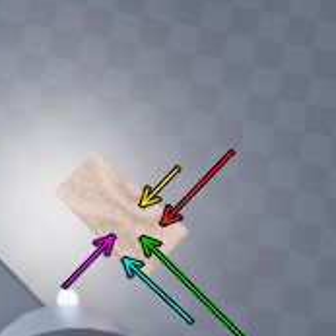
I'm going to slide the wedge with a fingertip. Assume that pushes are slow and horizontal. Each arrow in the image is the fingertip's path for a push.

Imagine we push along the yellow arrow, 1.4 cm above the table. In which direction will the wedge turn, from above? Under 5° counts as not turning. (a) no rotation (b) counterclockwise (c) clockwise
a
